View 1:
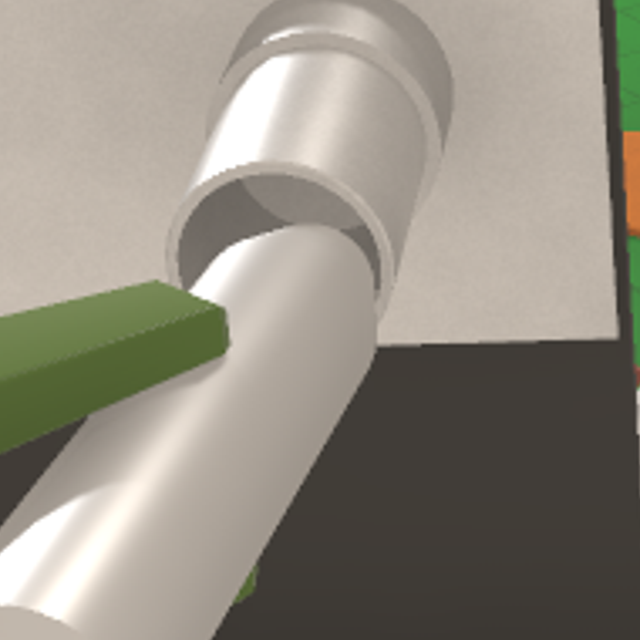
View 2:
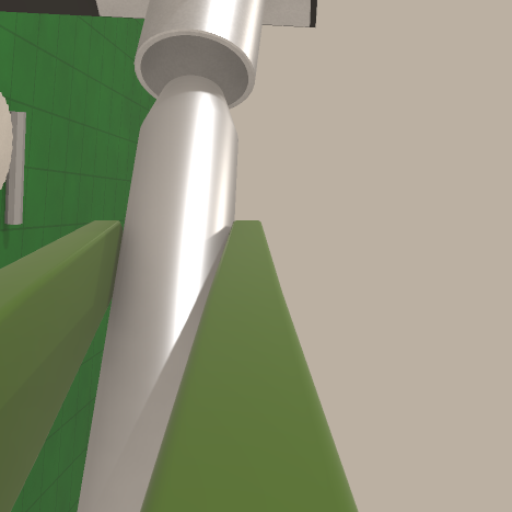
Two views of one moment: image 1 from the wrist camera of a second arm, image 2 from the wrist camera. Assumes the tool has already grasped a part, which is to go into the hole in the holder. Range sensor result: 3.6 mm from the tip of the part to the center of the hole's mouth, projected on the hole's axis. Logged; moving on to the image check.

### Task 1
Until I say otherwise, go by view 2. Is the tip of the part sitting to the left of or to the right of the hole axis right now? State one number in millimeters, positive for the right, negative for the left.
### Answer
0.8

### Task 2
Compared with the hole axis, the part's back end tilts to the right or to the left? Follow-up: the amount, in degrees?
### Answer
Right, 3°

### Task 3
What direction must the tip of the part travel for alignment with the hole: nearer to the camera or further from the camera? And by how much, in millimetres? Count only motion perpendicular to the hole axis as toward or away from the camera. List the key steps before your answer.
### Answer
View 2: tip at [193, 99], hole at [194, 74]
View 1: tip at [314, 280], hole at [279, 267]
Let g be the gap along the axis, d the offset away from view 2's camera, and s the offset to the right in view 2
s ≈ 0.8 mm
In view 2 it looks 6.0 mm out along the axis: 0.74 g + 0.67 d = 6.0
In view 1 it looks 4.7 mm across the axis (right is positive): 0.98 d - 0.21 s = 4.7
Solving: g = 3.6 mm, d = 5.0 mm
=> Nearer, 5.0 mm

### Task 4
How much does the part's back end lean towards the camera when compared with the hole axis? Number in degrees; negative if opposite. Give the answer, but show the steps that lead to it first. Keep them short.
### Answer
Tip at [193, 99]
50 mm back along its center line: [175, 265]
If it were straight, that would be at [159, 278]
The difference has a component of 14.1 px nearer to the camera
At about 2.34 px/mm, that's 14.1 / 2.34 = 6.0 mm
Its back end leans asin(6.0 / 50) = 7° that way, so its tip points further from the camera
=> 7
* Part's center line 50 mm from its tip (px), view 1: [196, 452]
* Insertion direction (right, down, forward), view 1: [0.07, -0.49, 0.87]
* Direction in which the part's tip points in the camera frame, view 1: [0.18, -0.42, 0.89]
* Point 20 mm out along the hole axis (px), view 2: [182, 138]
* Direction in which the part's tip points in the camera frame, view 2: [0.00, -0.73, 0.69]
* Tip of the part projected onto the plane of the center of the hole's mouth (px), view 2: [195, 88]
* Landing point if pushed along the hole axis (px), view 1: [318, 268]
